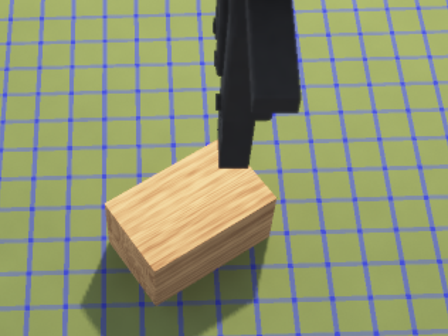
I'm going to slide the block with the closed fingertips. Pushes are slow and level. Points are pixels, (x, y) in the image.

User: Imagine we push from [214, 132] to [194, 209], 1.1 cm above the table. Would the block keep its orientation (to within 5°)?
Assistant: No.
